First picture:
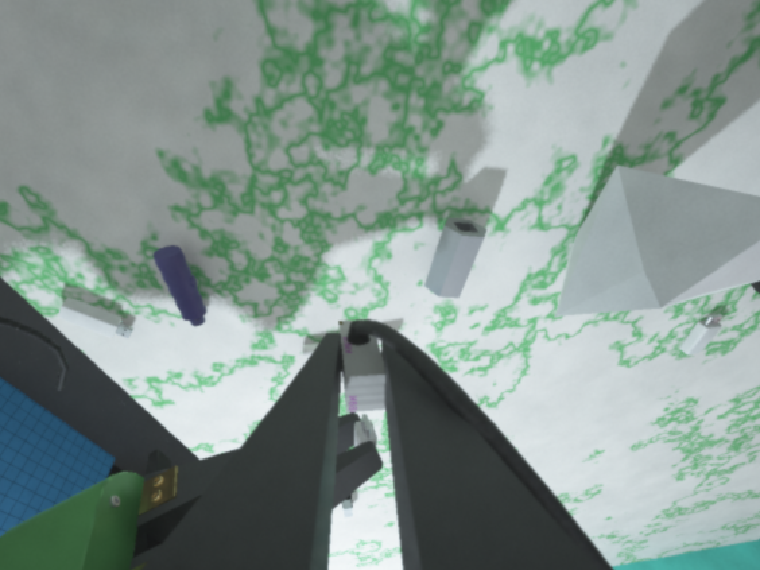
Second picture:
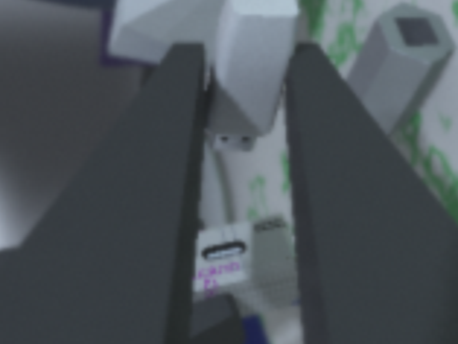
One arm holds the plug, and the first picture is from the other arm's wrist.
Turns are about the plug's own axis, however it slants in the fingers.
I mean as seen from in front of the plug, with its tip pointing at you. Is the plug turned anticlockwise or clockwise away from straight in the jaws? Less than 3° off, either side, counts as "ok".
clockwise
